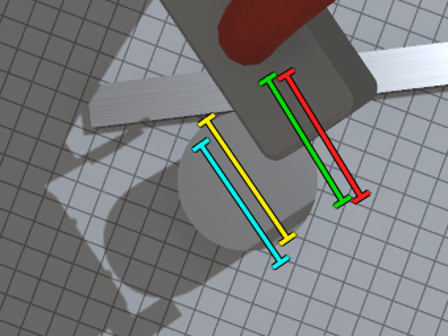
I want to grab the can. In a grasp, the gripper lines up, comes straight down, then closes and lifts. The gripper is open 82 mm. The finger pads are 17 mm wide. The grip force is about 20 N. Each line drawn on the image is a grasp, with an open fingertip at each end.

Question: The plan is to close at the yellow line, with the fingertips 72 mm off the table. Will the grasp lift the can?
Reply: Yes
